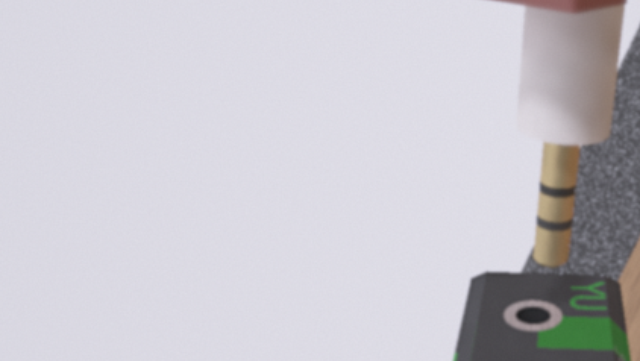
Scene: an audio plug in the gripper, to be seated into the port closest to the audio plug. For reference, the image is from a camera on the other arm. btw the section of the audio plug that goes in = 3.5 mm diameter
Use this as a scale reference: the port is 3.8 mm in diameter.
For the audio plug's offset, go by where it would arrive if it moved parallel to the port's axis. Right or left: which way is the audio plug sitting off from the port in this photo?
right
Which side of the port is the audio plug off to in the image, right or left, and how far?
Right, 2 mm
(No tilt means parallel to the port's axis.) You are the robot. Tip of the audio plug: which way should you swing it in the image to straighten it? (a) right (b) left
a
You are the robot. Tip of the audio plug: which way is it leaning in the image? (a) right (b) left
b
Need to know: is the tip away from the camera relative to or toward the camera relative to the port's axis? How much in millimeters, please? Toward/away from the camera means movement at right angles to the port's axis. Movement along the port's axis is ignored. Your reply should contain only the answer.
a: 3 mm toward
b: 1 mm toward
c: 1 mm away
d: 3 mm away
b
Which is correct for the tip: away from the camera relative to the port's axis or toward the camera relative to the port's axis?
toward
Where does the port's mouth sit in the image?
(533, 315)
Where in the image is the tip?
(550, 261)
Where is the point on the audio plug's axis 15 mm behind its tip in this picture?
(564, 118)
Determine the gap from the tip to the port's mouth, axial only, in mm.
7
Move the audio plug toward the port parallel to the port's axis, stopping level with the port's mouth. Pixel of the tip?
(547, 322)
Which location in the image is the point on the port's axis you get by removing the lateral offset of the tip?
(535, 255)
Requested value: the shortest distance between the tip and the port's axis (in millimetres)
2
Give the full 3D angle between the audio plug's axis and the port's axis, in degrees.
3
